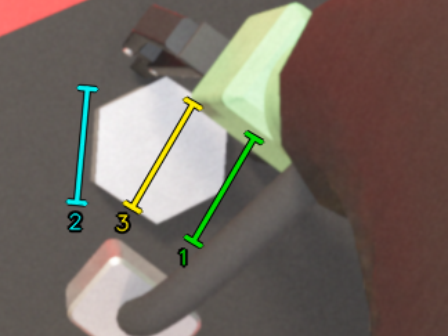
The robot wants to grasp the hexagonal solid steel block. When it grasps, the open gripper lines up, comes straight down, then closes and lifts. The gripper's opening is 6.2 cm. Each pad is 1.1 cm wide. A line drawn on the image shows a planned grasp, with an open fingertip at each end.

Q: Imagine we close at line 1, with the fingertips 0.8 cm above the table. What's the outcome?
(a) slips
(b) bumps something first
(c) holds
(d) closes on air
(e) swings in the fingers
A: a
